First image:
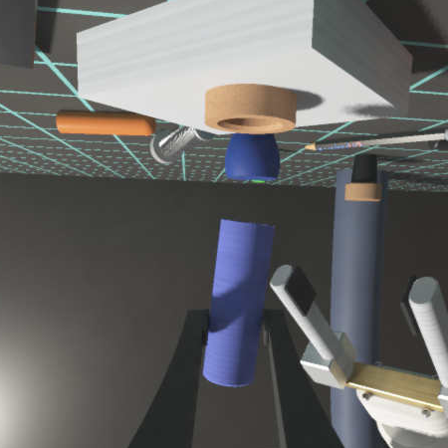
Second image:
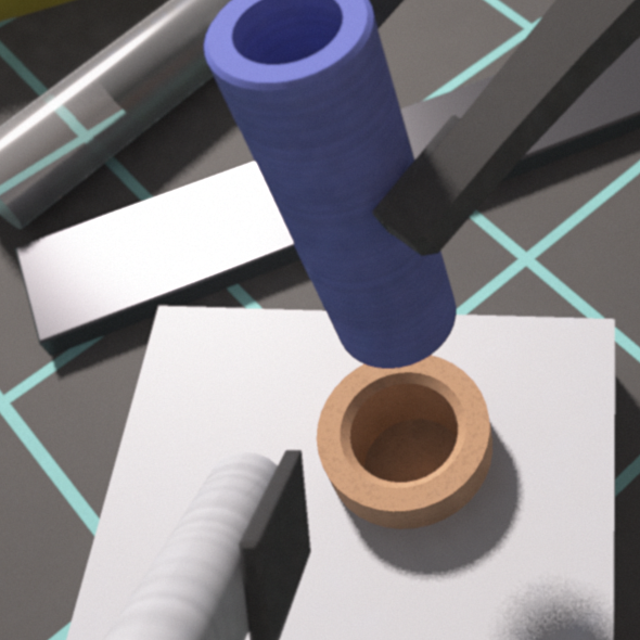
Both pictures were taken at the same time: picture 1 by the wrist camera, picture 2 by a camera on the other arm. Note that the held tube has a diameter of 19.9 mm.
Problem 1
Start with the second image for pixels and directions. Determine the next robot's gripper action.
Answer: Tilt the held tube's tail end 3 deg to the right and 4 deg toward the viewer, pivoting on its tip. Move the held tube 4.3 mm to the left and 2.5 mm toward the viewer. Then guide it straight in.
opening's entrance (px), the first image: (250, 125)
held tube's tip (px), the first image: (248, 222)
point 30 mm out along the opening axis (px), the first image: (247, 208)
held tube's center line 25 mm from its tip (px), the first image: (239, 288)
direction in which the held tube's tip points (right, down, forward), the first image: [0.13, -0.98, -0.16]
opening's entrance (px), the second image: (403, 428)
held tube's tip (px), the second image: (396, 316)
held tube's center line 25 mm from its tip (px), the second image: (360, 220)
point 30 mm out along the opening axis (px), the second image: (379, 352)
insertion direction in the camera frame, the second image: [0.02, 0.52, 0.85]
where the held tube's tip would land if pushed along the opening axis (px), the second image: (421, 410)
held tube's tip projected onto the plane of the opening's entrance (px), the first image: (251, 122)
